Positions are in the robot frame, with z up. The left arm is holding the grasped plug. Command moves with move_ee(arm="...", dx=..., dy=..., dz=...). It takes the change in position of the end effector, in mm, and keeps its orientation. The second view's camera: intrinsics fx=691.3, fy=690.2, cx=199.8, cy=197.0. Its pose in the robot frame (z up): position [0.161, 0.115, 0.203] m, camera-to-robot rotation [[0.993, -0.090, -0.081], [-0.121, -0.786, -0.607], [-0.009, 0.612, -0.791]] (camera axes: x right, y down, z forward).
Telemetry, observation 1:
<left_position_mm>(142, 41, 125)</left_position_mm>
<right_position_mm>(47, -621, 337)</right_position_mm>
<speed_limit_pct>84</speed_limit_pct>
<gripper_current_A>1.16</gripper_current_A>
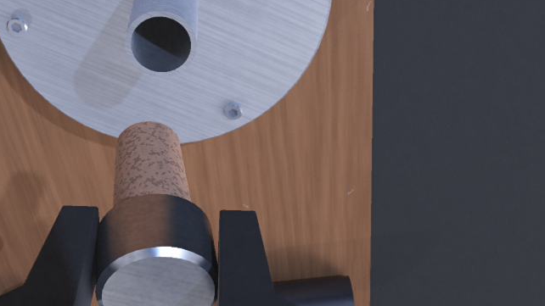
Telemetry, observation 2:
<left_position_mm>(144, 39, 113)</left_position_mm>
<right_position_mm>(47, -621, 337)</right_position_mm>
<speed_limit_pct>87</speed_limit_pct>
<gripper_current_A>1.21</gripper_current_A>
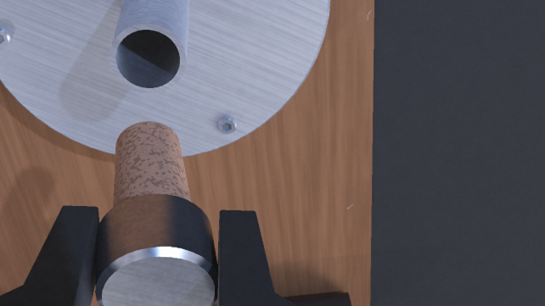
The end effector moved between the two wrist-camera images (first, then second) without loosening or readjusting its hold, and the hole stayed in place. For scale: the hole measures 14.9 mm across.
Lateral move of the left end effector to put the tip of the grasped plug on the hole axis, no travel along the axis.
move_ee(arm="left", dx=-2, dy=4, dz=0)
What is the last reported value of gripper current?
1.21 A
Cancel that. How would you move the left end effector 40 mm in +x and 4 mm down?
move_ee(arm="left", dx=40, dy=0, dz=-4)
